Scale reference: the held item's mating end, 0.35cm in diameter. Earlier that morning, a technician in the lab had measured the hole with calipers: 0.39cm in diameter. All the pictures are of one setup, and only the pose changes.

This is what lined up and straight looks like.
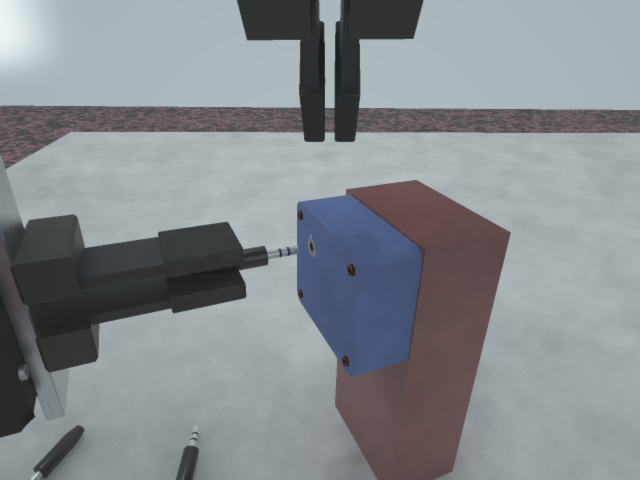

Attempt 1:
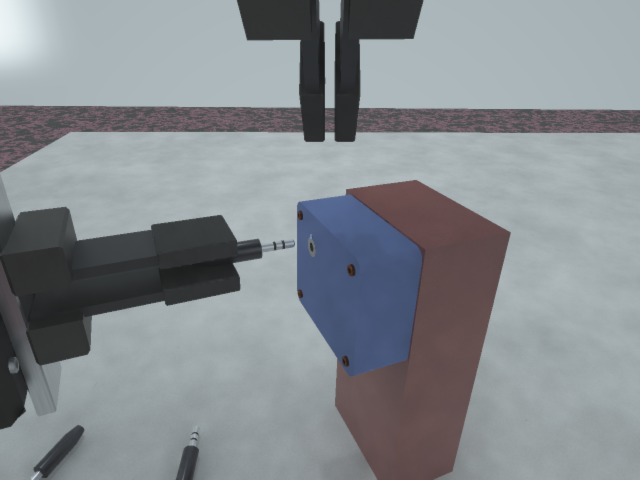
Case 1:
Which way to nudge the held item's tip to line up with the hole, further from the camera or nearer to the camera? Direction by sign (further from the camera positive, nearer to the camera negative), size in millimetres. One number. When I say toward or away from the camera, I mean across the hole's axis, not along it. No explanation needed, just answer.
+1

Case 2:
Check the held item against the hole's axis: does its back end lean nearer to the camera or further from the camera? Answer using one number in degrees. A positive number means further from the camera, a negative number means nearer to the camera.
+2

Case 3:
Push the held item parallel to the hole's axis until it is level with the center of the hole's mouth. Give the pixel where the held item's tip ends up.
[311, 239]

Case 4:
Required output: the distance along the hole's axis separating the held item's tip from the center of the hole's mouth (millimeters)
8 mm

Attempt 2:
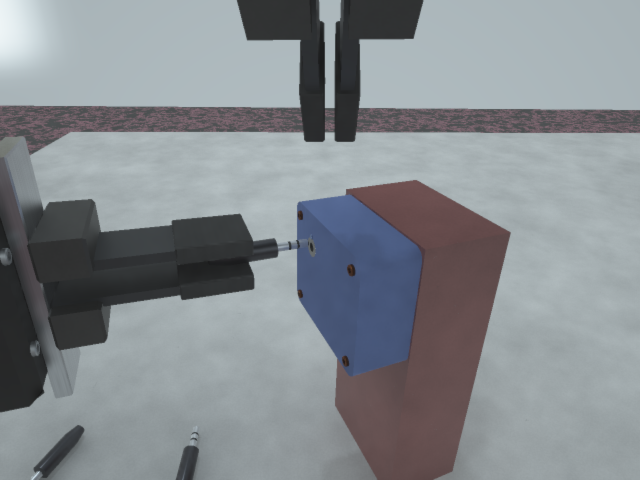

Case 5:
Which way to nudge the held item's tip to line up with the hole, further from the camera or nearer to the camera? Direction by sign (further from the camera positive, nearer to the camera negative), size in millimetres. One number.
-1

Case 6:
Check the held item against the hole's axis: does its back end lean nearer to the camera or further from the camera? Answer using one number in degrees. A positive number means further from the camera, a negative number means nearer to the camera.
-1

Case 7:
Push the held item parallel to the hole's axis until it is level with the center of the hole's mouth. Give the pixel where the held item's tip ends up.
[310, 242]

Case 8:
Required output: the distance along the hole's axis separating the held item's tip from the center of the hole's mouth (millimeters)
1 mm

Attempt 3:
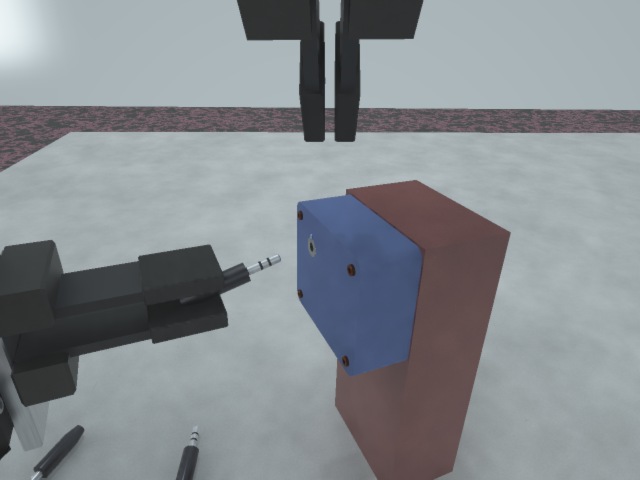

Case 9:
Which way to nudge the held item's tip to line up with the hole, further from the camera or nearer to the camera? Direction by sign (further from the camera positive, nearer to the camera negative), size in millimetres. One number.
+2

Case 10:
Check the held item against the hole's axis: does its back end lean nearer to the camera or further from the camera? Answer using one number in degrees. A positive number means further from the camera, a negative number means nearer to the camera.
+6

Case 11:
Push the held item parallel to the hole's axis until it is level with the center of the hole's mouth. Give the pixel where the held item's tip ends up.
[314, 250]

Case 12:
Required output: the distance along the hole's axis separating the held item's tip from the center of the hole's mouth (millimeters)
15 mm

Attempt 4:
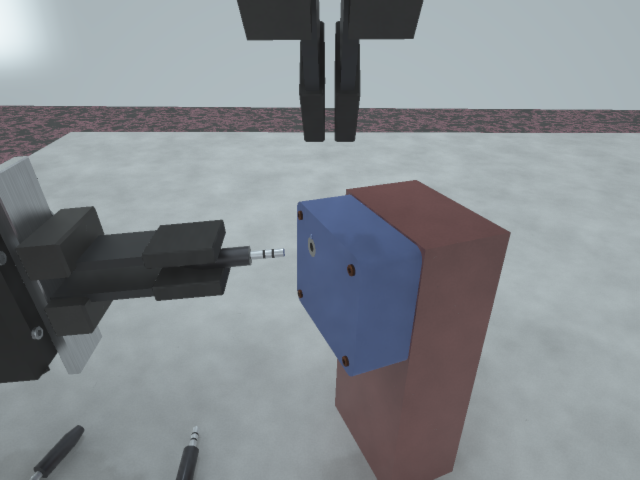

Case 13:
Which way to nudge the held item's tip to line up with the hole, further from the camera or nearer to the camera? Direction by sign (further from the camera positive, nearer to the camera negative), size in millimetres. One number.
0

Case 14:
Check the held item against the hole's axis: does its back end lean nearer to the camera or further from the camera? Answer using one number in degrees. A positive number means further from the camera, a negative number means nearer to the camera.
+21

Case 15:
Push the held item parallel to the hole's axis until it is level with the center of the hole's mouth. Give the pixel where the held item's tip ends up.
[311, 247]

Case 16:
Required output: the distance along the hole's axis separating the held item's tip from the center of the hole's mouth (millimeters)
12 mm

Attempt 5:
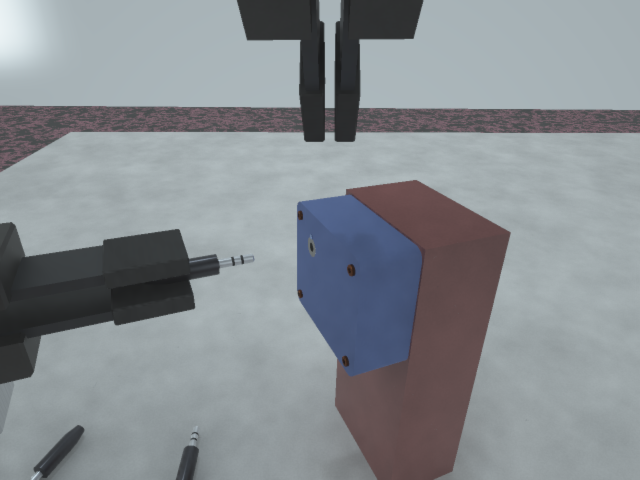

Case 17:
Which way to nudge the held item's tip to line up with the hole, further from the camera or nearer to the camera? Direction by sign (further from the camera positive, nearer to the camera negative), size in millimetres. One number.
0

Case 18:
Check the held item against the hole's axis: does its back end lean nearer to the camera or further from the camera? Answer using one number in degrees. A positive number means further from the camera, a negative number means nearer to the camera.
0

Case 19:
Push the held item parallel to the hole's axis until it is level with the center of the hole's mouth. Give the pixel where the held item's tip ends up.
[311, 247]

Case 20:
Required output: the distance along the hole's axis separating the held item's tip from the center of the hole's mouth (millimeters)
24 mm
